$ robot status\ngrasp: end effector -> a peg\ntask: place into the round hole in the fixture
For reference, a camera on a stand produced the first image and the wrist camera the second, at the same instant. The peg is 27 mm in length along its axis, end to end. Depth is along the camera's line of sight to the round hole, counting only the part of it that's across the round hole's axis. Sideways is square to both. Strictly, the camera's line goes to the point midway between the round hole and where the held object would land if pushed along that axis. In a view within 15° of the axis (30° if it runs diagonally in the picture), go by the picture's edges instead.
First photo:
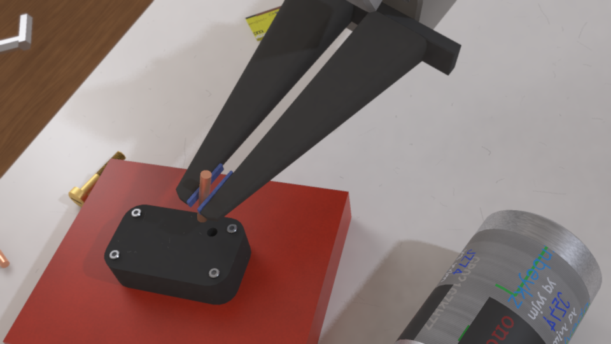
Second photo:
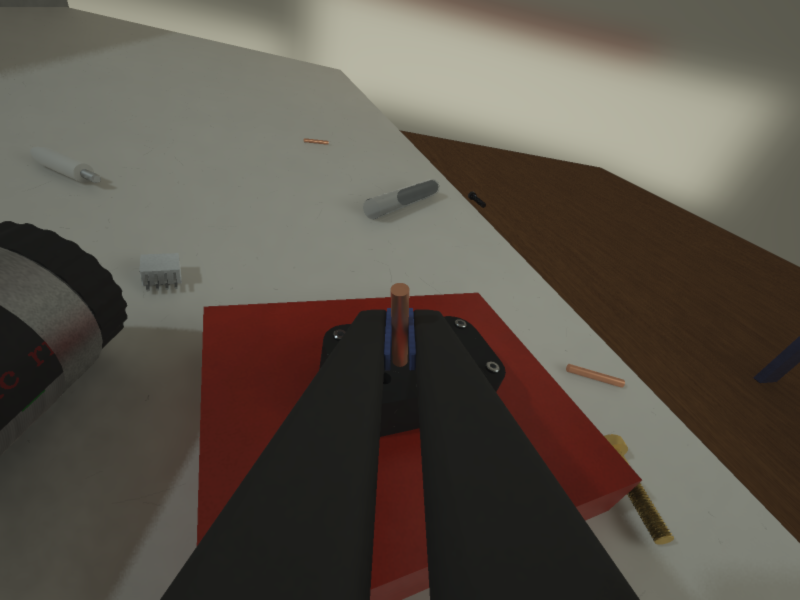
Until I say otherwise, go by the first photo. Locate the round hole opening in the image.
(212, 232)

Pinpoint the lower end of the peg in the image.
(202, 218)

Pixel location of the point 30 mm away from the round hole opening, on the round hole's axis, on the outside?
(193, 186)

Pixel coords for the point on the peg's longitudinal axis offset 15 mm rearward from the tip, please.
(204, 194)

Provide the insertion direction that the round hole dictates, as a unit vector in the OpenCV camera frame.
[0.12, 0.63, 0.76]

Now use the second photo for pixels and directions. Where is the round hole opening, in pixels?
(383, 378)

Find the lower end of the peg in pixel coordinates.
(399, 360)

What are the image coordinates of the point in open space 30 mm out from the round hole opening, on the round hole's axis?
(408, 290)

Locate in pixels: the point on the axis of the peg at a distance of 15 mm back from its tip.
(399, 324)

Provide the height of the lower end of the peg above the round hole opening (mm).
8

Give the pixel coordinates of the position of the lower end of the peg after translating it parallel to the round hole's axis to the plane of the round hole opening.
(394, 379)

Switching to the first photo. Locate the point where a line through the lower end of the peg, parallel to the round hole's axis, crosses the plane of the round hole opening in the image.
(206, 229)

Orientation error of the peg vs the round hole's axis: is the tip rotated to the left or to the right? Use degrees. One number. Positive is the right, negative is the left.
-16

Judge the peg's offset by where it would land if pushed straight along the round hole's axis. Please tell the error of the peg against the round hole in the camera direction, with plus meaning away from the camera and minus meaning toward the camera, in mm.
+3 mm

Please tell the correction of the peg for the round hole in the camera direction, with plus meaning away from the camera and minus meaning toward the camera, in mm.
-3 mm

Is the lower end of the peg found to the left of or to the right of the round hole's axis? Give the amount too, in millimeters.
1 mm left

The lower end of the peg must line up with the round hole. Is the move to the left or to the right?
Right

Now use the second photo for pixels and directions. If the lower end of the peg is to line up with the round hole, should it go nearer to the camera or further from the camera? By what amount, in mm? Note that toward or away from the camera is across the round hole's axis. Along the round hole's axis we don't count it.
1 mm nearer
